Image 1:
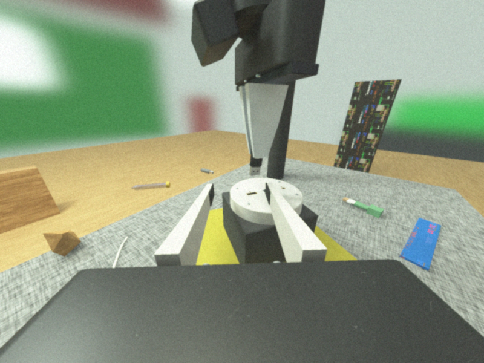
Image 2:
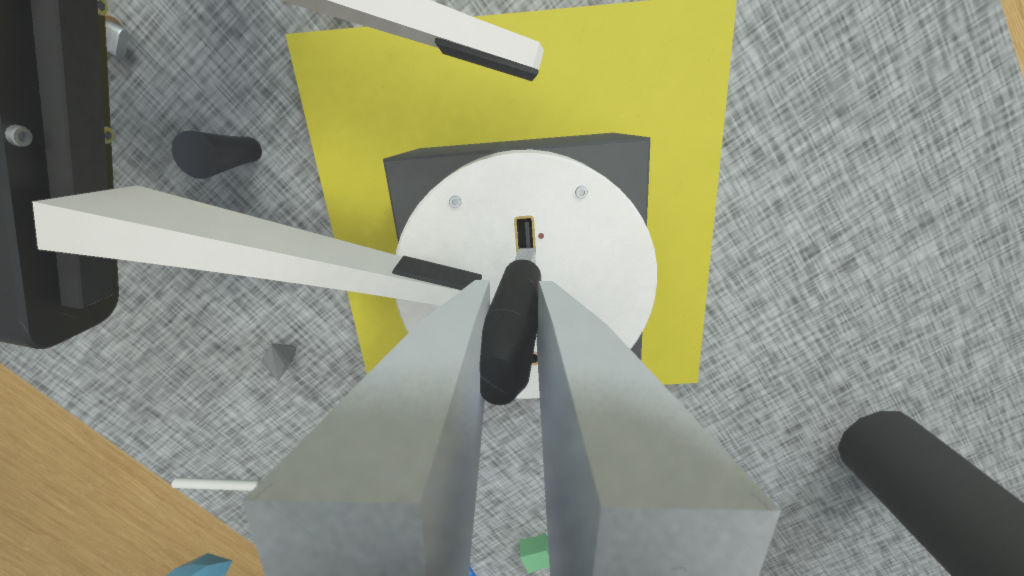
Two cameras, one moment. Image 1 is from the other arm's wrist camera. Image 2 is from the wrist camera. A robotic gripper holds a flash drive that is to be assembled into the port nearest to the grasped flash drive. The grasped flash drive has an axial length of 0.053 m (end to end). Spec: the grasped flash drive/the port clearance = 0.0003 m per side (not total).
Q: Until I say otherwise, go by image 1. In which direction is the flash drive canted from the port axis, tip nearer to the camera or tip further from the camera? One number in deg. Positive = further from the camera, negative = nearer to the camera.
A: 6
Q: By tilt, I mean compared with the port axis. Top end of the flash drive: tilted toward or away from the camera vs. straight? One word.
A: toward
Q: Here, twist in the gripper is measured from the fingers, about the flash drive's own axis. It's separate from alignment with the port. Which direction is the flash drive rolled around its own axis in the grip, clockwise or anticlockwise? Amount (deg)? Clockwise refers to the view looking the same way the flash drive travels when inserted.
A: Anticlockwise, 5°
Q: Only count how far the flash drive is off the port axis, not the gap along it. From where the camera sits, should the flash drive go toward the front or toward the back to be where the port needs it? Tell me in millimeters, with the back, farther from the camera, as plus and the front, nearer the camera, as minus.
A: -1.3 mm
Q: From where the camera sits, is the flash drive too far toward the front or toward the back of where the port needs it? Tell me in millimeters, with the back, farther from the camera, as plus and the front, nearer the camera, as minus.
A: +1.3 mm
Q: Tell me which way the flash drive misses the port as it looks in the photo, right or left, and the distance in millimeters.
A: Right, 2.0 millimeters
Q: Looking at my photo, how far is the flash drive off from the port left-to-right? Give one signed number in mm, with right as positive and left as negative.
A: +2.0 mm
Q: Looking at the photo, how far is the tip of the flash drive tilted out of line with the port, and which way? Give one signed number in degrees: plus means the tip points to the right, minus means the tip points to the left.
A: -4°
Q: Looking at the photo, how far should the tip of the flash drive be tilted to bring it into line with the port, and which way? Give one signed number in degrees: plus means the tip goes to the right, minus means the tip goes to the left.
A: 4°
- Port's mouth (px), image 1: (251, 193)
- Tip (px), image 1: (254, 174)
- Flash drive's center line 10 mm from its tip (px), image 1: (255, 167)
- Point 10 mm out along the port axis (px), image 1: (252, 186)
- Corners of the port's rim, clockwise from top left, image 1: (246, 193), (255, 191), (257, 193), (247, 195)
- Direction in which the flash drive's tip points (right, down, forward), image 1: [-0.08, 0.86, 0.51]
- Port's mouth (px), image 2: (525, 236)
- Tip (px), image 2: (528, 268)
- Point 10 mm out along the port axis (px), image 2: (525, 245)
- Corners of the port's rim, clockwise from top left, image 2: (516, 218), (531, 217), (533, 254), (518, 255)
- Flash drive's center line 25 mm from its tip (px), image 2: (517, 308)
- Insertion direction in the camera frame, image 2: [0.01, -0.37, 0.93]
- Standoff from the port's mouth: 25.3 mm
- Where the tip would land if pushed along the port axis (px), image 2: (526, 243)
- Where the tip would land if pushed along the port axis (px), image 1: (253, 193)
